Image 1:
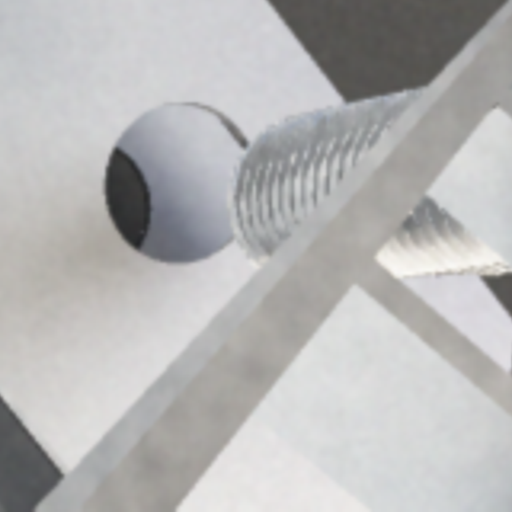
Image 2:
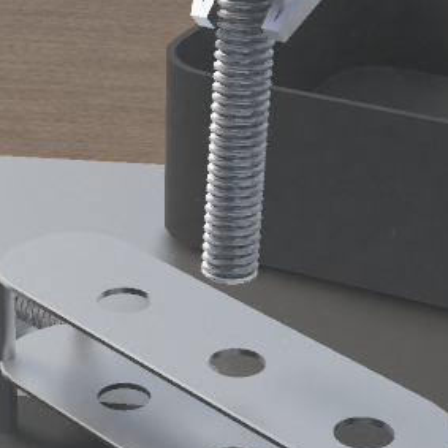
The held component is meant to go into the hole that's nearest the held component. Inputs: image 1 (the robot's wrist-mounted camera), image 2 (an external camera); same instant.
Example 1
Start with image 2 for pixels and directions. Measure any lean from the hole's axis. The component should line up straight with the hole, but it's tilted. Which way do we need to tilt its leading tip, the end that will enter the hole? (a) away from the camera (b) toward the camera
a
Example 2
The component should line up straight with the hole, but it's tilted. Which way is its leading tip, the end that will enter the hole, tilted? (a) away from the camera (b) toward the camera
b
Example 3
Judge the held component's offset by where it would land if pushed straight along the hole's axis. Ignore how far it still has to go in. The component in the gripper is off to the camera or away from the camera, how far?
Away from the camera, 2.9 mm.
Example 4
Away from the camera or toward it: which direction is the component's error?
Away from the camera.
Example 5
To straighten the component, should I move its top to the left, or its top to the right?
Top to the left
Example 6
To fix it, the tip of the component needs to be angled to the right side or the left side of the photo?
It needs to be angled to the right side.
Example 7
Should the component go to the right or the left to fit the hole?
It should go to the right.
